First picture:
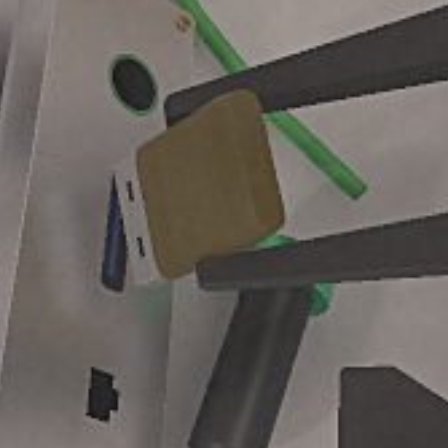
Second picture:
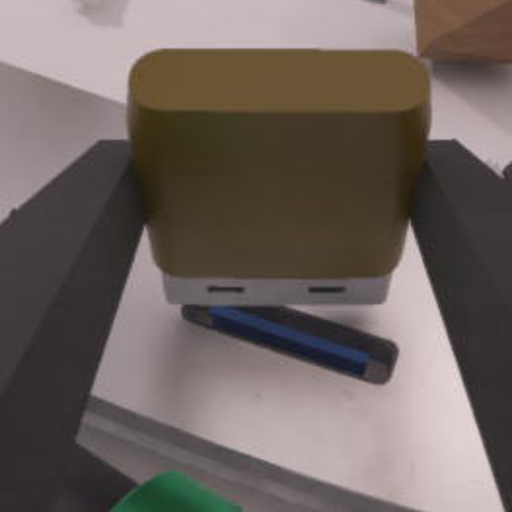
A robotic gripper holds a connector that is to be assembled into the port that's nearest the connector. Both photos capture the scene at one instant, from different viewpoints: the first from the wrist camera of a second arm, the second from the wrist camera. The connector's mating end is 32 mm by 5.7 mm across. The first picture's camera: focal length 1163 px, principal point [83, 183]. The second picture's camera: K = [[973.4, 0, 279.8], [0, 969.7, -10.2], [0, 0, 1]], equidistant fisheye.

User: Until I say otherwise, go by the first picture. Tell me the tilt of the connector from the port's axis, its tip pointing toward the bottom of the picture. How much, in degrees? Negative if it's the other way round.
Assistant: 3.0
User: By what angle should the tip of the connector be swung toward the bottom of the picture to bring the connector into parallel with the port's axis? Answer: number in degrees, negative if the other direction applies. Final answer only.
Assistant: -3.0
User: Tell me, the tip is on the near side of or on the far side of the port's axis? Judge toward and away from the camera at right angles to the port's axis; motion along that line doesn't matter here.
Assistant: near side
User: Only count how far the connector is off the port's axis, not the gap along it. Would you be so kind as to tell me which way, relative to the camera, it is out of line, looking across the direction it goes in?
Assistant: Toward the camera
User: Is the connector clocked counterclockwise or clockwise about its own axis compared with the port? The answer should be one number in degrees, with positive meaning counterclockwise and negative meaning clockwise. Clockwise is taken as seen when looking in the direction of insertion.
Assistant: 20.3
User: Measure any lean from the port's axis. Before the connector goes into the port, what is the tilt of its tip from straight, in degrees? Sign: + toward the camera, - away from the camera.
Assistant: -6.3°
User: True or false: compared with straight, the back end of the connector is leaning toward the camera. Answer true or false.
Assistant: true
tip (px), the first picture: [132, 225]
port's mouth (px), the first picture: [118, 229]
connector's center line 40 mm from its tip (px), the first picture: [233, 171]
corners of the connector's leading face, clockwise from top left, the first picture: [111, 164], [130, 164], [154, 288], [135, 289]
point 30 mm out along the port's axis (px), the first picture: [199, 193]
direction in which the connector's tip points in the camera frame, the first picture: [-0.52, 0.32, 0.79]
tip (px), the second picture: [276, 289]
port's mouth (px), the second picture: [289, 331]
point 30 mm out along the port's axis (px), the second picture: [289, 260]
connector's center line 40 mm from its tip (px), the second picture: [278, 127]
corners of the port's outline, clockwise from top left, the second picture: [197, 280], [397, 346], [384, 383], [182, 314]
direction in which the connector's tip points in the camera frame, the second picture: [-0.01, 0.70, 0.71]
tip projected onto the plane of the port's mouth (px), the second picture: [276, 309]
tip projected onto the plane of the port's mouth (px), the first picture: [108, 235]
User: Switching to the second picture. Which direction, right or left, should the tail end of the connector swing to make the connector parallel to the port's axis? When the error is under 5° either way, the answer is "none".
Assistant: none
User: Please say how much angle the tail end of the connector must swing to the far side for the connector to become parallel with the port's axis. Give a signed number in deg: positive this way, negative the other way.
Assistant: -6.9
